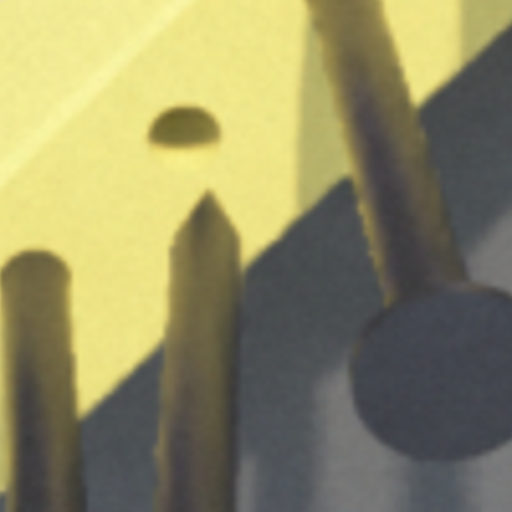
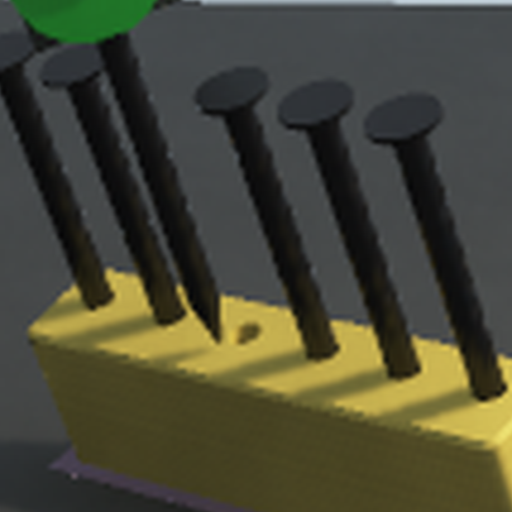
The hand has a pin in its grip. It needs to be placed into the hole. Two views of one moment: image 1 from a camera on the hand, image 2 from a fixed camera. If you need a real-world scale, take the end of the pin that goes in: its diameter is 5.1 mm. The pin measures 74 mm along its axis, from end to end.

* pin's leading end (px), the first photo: (209, 192)
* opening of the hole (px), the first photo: (184, 137)
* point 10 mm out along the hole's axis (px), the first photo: (195, 208)
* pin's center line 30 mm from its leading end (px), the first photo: (199, 431)
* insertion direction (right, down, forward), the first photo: [-0.10, -0.46, 0.88]
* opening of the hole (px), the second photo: (245, 333)
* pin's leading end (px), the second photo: (219, 342)
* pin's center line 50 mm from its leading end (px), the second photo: (120, 62)
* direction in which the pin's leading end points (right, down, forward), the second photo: [0.31, 0.85, 0.42]
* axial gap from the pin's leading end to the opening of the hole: 1 mm
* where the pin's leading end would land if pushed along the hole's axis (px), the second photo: (221, 347)
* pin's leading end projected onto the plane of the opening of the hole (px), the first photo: (208, 186)
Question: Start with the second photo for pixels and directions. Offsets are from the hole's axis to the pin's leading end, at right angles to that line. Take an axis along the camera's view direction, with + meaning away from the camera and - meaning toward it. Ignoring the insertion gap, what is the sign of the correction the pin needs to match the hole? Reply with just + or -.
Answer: +
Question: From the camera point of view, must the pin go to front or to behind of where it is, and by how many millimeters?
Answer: To behind, 1 mm
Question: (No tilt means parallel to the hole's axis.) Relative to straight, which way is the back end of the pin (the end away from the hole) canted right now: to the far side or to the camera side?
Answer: Far side
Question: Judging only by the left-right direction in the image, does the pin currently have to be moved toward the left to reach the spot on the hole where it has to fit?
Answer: No
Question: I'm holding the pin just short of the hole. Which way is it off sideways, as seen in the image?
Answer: Left.
